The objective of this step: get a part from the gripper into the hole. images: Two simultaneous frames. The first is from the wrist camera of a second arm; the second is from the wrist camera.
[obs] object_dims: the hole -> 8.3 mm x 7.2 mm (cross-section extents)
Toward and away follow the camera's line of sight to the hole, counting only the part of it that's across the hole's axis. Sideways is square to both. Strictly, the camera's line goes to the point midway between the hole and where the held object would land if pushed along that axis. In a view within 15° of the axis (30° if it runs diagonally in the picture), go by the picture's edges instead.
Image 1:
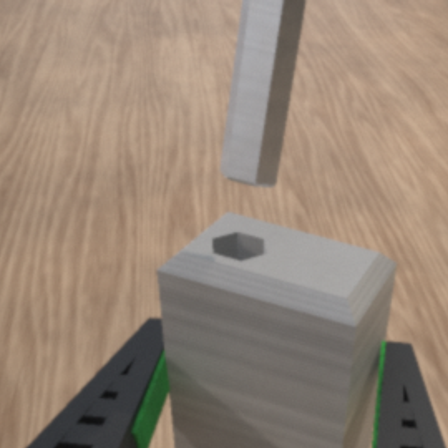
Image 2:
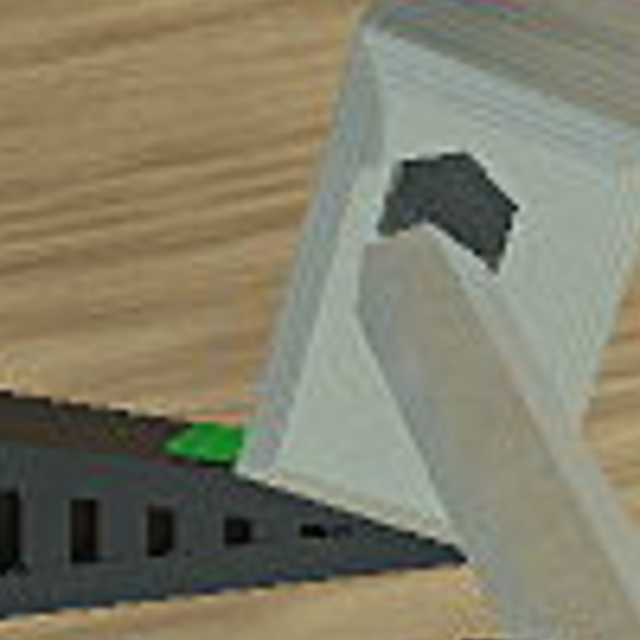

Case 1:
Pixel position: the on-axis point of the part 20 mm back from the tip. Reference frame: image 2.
[495, 435]

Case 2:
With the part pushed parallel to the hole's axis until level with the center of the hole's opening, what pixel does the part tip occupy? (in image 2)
[438, 239]

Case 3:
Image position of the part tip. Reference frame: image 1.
[247, 181]

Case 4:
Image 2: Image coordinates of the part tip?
[417, 284]

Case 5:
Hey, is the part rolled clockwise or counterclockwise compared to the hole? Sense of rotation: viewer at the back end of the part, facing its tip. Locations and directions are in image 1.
Counterclockwise

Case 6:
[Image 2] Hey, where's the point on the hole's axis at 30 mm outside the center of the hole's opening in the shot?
[378, 369]

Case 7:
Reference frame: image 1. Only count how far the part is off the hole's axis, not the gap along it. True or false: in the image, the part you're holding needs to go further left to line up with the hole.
True

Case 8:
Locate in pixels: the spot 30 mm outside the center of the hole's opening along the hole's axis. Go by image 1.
[235, 7]

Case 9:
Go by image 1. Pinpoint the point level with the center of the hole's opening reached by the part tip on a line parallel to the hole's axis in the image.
[247, 248]

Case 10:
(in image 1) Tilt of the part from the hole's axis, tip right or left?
Left

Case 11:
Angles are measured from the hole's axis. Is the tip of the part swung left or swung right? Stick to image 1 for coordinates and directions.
It's swung left.

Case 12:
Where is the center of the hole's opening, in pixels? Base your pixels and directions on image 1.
[239, 246]

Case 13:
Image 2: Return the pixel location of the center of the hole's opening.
[446, 218]

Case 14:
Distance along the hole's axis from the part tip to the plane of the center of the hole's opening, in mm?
9.8 mm

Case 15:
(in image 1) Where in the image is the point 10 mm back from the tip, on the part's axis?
[259, 100]

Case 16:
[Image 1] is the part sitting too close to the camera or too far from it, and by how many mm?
too close to the camera, 0.7 mm

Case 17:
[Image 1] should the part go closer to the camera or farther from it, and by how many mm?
farther from the camera, 0.7 mm

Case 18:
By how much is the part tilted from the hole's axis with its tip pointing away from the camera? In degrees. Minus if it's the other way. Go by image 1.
-16

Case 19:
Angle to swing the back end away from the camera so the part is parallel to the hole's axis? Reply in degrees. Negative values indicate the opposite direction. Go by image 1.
-16

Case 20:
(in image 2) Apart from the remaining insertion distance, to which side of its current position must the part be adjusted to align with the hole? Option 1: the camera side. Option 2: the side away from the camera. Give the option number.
1

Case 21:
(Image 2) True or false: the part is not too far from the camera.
False
